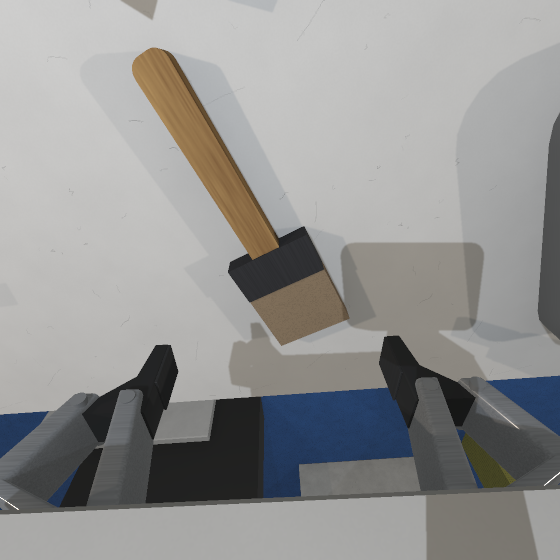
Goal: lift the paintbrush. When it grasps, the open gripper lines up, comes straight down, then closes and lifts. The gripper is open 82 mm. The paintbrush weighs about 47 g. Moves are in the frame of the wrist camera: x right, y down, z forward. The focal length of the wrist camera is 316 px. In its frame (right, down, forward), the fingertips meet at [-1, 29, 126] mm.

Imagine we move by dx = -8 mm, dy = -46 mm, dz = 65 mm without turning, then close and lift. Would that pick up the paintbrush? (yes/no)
yes
